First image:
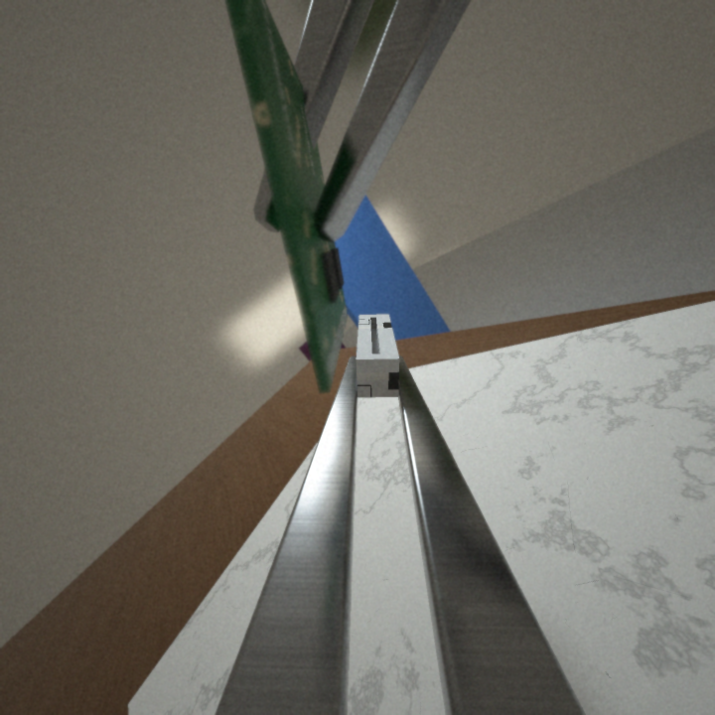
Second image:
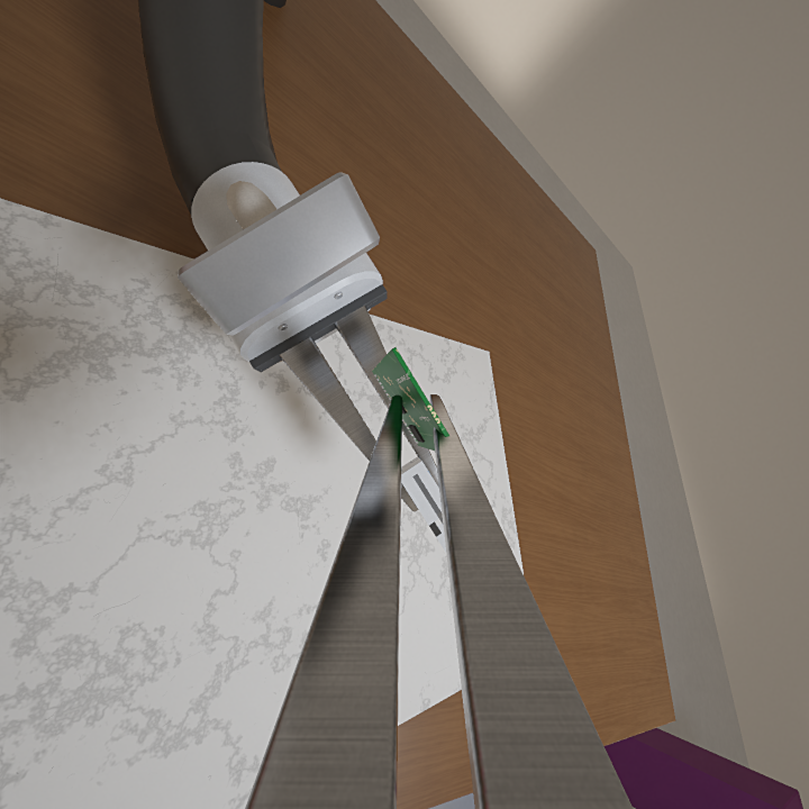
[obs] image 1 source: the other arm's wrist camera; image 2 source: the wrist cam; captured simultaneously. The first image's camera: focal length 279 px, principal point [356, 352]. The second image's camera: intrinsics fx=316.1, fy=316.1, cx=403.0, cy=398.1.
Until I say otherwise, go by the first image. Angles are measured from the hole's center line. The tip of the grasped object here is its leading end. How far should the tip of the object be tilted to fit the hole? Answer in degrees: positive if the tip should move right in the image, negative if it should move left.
-7°
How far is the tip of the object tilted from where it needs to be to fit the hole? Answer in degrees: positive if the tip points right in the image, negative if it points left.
+7°
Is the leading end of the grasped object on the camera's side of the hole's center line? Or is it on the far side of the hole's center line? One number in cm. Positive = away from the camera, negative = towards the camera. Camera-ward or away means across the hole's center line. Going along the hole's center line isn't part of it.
-5.7
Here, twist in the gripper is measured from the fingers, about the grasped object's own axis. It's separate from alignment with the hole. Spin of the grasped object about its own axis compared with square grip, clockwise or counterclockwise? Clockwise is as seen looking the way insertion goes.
counterclockwise
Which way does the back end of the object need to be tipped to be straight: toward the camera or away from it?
The back end needs to be tipped toward the camera.
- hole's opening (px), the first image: [374, 332]
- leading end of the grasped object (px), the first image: [338, 343]
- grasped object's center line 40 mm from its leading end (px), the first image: [293, 114]
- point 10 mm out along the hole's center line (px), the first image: [374, 310]
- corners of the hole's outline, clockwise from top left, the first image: [370, 317], [376, 317], [380, 353], [372, 354]
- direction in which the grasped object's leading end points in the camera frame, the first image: [0.16, 0.91, 0.38]
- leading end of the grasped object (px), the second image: [396, 407]
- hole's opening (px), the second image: [435, 508]
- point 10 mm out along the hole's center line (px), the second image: [440, 514]
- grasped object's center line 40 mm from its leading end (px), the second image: [420, 404]
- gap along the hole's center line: 2.0 cm
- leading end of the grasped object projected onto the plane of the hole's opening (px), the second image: [393, 407]
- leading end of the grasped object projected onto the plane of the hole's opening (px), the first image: [343, 418]
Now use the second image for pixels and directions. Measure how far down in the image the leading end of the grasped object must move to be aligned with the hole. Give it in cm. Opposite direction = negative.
5.3
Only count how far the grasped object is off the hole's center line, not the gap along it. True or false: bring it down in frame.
True
